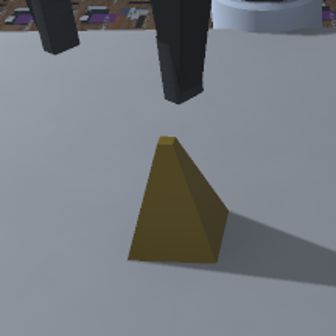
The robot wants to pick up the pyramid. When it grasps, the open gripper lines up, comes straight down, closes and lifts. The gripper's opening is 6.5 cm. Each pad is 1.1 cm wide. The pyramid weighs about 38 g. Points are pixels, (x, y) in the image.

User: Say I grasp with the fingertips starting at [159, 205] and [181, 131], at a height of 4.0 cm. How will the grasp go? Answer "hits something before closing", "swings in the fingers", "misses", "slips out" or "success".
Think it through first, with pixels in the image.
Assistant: Way in: clear.
The fingers overlap it by 1.4 cm from their tips.
Width at the pads: 1.6 cm
Once gripped, the pads press on it about 20° from head-on.
Weight: about 38 g
Center of mass: [176, 208], 0.0 cm horizontally from the middle of where it's gripped
The pads can hold that.
Answer: success
